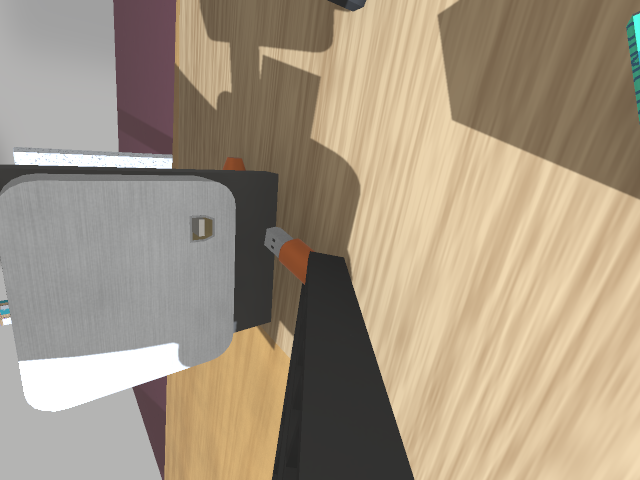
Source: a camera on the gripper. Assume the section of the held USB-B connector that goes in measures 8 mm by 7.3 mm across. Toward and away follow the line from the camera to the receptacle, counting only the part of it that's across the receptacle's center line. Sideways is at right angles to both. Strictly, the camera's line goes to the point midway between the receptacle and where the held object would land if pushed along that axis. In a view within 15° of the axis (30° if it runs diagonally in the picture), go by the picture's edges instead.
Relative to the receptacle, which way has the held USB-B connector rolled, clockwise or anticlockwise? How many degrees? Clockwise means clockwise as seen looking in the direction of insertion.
5° anticlockwise
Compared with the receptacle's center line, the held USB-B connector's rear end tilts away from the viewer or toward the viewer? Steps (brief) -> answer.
If it were straight, the held USB-B connector would be seen about 35° from end-on
It's seen about 51° from end-on
Its rear end leans 51 - 35 = 16° away from the viewer, so its tip points toward the viewer
Answer: away
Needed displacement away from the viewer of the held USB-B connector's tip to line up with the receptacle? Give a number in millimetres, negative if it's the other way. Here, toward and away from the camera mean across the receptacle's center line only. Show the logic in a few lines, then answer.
Tip at (272, 234), receptacle at (202, 228)
Gap along the axis ≈ 1.4 mm
Pushed straight in, it lands at (270, 233)
Its miss has a component of 61.8 px away from the viewer
Scale that way ≈ 2.23 px/mm
Offset = 61.8 / 2.23 = 27.7 mm
Answer: -27.7
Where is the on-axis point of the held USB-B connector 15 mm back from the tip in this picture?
(294, 253)
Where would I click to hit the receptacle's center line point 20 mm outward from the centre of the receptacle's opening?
(225, 242)
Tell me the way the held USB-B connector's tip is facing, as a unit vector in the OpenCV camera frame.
[-0.66, -0.52, 0.54]
